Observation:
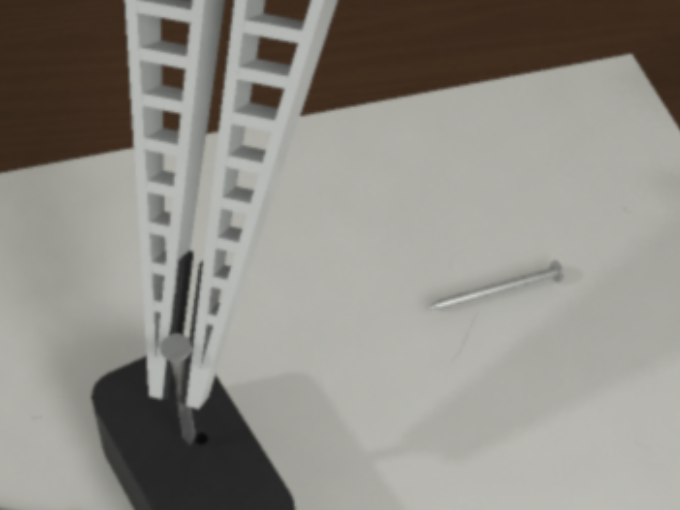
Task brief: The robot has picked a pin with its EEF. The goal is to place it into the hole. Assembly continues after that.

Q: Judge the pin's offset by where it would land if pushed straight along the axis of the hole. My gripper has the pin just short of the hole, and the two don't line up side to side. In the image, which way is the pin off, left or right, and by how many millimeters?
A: Left, 4 mm
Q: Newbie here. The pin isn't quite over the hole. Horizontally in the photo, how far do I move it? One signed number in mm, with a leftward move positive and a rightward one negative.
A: -4 mm
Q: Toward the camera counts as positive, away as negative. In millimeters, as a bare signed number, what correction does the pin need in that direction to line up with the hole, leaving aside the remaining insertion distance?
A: -2
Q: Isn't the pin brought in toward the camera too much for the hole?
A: Yes
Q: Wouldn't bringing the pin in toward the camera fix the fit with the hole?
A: No
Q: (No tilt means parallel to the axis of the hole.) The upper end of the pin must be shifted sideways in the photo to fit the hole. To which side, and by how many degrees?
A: Right, 2°
